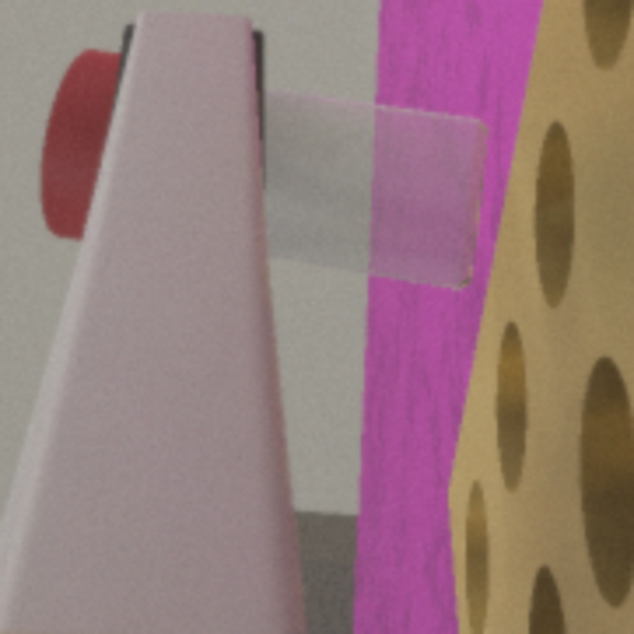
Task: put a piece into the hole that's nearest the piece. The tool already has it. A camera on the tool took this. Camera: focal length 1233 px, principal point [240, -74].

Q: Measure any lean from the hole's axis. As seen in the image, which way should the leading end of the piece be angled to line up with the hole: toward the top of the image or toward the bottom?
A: top

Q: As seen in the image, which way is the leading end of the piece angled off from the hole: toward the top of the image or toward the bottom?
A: bottom

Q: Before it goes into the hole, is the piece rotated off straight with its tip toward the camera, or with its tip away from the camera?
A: It's rotated with its tip toward the camera.

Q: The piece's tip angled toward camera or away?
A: toward
